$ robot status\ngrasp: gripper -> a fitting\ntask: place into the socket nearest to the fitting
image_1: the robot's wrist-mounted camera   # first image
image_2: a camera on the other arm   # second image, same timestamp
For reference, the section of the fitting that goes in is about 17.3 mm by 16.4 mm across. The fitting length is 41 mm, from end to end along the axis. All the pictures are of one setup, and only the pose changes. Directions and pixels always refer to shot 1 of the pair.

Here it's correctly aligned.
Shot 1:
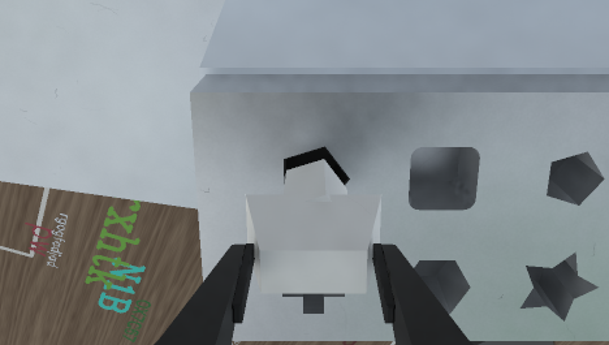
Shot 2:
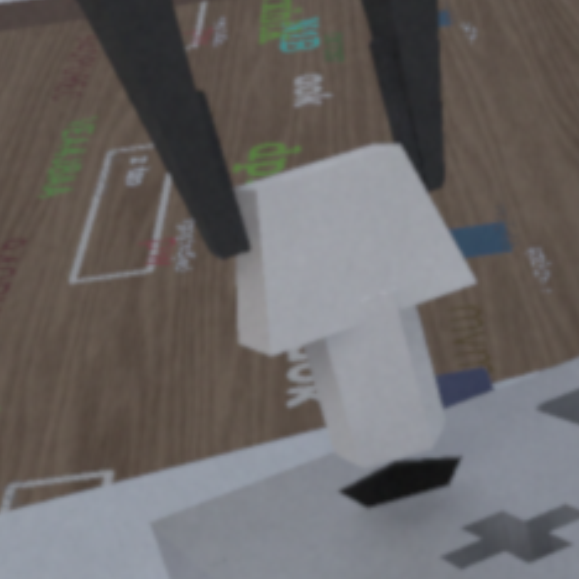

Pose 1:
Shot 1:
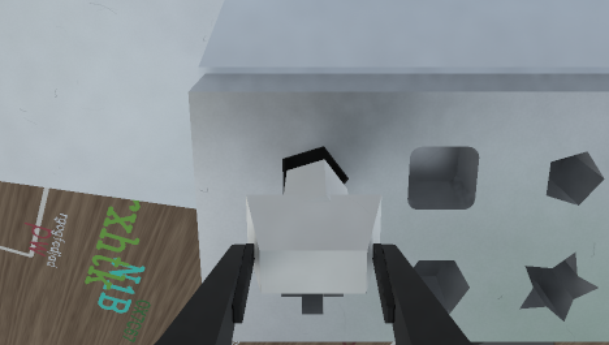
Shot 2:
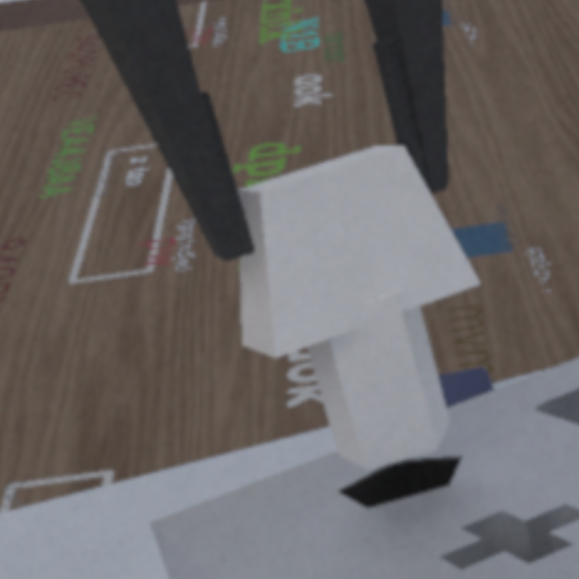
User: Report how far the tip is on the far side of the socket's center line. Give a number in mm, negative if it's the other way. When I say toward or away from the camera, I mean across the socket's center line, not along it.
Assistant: 0.3
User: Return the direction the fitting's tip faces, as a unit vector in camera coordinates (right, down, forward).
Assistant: [0.00, -0.29, 0.96]
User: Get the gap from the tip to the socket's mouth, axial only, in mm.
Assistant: 5.2 mm

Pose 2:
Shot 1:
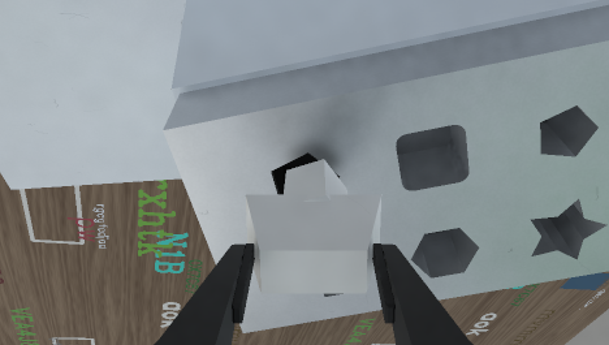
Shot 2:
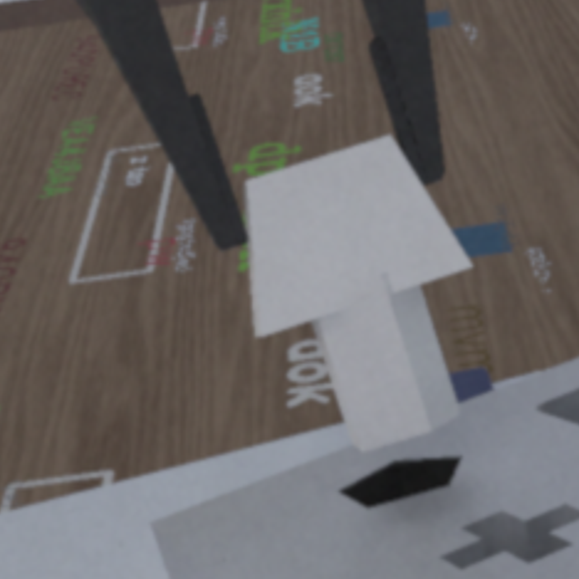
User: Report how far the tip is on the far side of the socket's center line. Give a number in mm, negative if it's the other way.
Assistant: -2.7
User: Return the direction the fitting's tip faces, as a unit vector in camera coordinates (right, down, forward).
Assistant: [0.00, -0.30, 0.96]
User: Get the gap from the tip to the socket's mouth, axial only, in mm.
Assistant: 5.8 mm

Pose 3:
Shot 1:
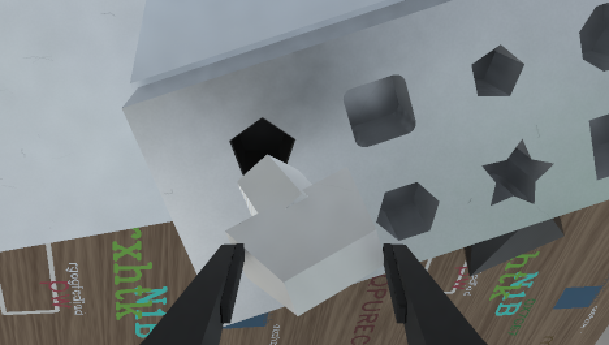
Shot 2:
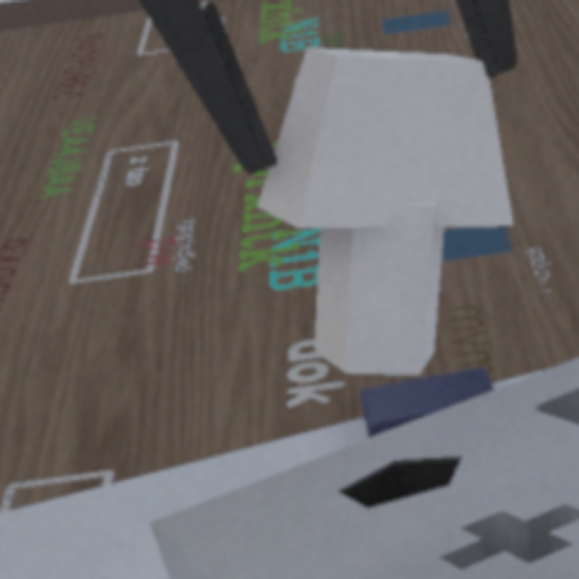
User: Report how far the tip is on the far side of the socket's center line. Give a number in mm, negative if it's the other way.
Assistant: 2.3
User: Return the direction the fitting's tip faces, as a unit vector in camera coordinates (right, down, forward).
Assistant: [-0.42, -0.34, 0.85]
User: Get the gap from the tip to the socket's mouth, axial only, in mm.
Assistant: 19.0 mm
